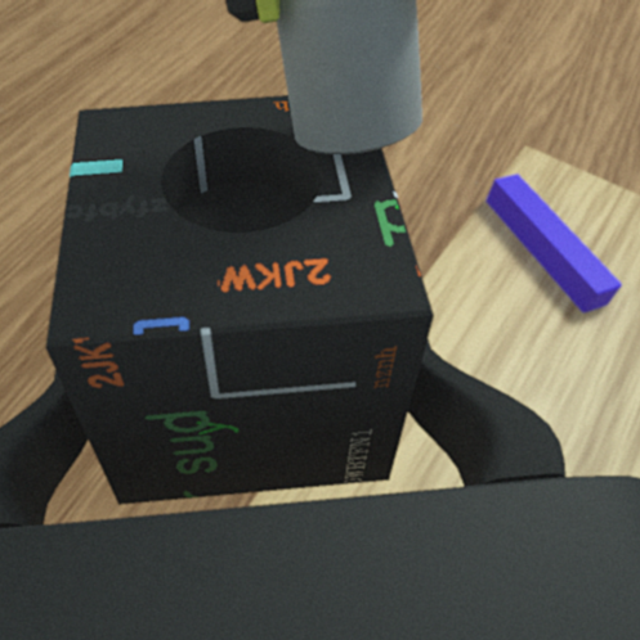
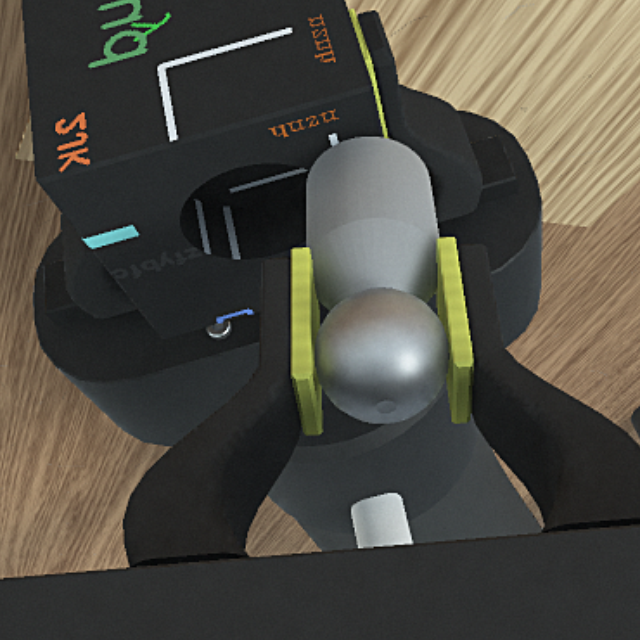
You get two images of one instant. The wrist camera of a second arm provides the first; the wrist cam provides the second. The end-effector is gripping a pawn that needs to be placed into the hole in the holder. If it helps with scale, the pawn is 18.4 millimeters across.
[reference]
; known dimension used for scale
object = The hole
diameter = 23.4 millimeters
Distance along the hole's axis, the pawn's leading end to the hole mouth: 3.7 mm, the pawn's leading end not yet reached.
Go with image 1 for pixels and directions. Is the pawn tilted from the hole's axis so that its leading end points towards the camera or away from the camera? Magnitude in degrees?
towards, 16°
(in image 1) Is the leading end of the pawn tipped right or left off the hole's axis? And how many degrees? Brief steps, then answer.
Leading end at (358, 129)
10 mm back along its center line: (350, 59)
If it were straight, that would be at (364, 66)
The difference has a component of 12.6 px left
At about 7.43 px/mm, that's 12.6 / 7.43 = 1.7 mm
Its tail end leans asin(1.7 / 10) = 10° that way, so its leading end points right
Answer: right, 10°
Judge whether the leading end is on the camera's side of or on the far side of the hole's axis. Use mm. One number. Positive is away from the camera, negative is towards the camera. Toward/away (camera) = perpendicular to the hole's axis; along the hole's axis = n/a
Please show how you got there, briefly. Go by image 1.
Image 1: leading end at (358, 129), hole at (241, 176)
Image 2: leading end at (368, 187), hole at (257, 214)
Let g be the gap along the axis, d the offset away from image 1's camera, and s the offset to the right in image 1
s ≈ 16.7 mm
In image 1 it looks 5.6 mm out along the axis: 0.77 g + 0.63 d - 0.07 s = 5.6
In image 2 it looks -0.7 mm out along the axis: 0.8 g - 0.6 d = -0.7
Solving: g = 3.7 mm, d = 6.2 mm
Answer: 6.2
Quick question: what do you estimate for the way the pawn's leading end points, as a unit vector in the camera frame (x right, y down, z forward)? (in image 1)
[0.18, 0.80, 0.57]
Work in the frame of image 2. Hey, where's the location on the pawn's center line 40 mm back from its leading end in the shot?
(384, 391)
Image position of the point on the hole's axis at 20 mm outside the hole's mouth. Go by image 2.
(282, 324)
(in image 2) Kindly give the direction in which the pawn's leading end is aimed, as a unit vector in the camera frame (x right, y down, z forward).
[-0.08, -0.70, 0.71]
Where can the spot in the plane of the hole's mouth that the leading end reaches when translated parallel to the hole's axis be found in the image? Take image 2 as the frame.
(362, 168)
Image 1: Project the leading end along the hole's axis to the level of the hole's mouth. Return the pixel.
(355, 150)
